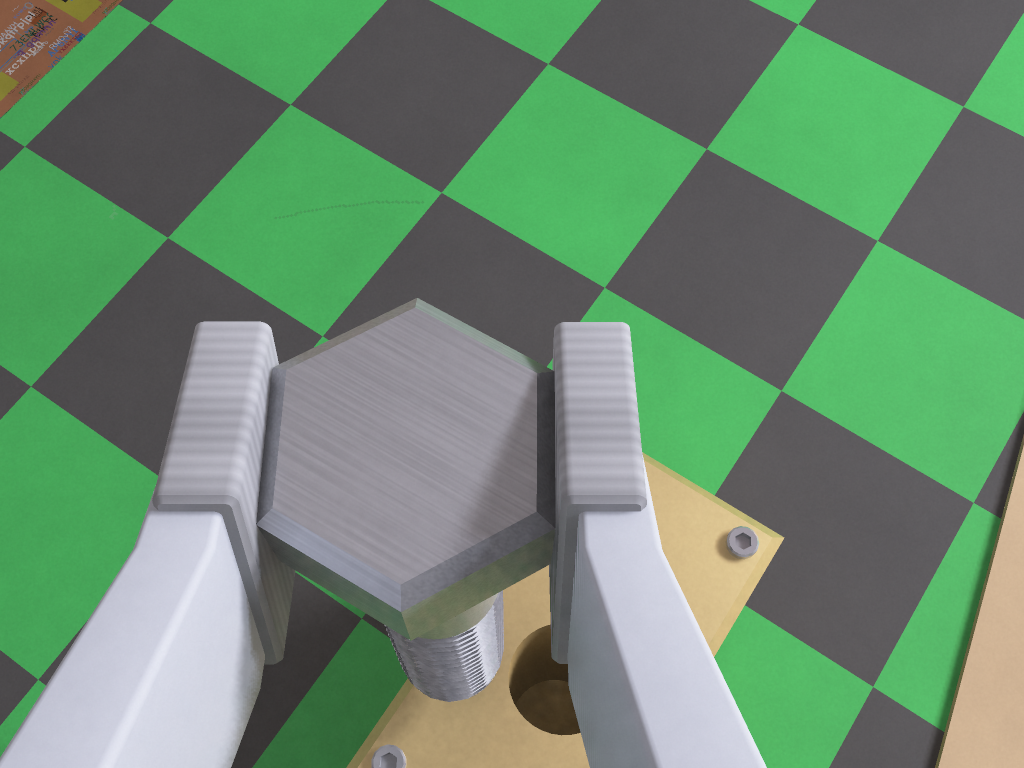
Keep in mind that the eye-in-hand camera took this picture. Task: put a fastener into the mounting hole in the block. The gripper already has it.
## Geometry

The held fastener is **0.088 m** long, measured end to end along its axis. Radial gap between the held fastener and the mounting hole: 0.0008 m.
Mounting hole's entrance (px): [563, 678]
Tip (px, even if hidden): [451, 650]
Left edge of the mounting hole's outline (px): [508, 678]
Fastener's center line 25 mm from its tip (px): [443, 612]
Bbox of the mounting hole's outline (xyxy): [508, 623, 618, 735]
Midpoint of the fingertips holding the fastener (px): [420, 414]
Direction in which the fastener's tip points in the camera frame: [-0.01, 0.41, 0.91]
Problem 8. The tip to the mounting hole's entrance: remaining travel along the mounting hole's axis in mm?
Can't tell exactly from nearly end-on: roughly 5 to 25 mm. A look from the side would help.
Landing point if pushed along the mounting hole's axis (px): [455, 662]
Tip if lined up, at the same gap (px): [565, 667]
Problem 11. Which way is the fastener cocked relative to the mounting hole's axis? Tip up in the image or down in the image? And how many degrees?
0 deg
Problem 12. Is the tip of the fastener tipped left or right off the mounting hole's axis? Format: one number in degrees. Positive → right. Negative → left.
-1
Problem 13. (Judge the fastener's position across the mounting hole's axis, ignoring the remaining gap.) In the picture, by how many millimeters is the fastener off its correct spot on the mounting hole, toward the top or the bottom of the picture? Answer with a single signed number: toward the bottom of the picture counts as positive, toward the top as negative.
-2 mm
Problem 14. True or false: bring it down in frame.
True
